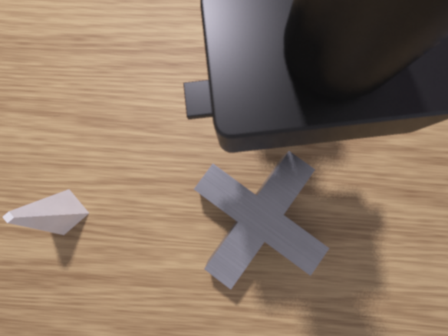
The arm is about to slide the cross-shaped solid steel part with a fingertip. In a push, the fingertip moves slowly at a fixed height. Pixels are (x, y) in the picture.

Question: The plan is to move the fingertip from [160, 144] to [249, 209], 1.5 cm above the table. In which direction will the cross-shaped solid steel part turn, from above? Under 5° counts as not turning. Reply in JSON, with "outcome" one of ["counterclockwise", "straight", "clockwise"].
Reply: {"outcome": "straight"}
